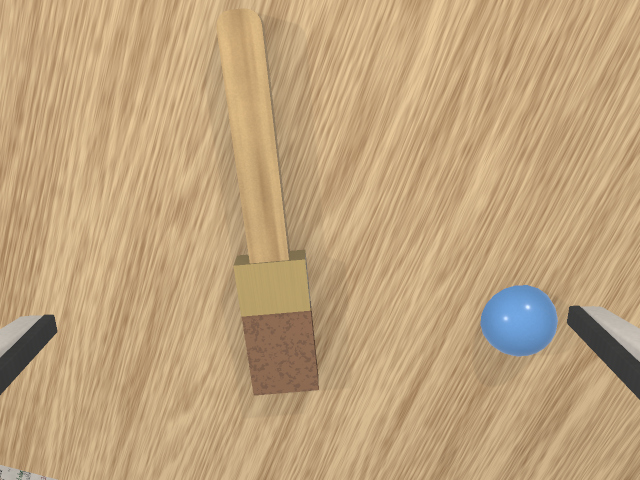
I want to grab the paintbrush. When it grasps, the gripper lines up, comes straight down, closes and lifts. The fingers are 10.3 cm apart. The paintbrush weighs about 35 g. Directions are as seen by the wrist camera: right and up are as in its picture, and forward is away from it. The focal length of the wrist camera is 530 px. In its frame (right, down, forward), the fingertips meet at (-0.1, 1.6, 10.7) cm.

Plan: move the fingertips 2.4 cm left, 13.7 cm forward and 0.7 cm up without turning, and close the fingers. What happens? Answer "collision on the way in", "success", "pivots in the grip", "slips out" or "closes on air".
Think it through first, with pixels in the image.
Open fingertips: (152, 260) and (376, 256)
Their height above the table: 1.0 cm
Way in: clear.
The fingers overlap it by 0.3 cm from their tips.
Width at the pads: 2.5 cm
Once gripped, the pads press on it about 5° from head-on.
Weight: about 35 g
Center of mass: (268, 245), 0.6 cm horizontally from the middle of where it's gripped
The pads can hold that.
Answer: success

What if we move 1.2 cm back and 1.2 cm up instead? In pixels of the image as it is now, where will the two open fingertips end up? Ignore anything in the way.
(25, 266) and (596, 257)

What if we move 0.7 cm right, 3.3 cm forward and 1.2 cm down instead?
(145, 349) and (536, 342)

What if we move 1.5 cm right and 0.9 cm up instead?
(131, 275) and (639, 267)
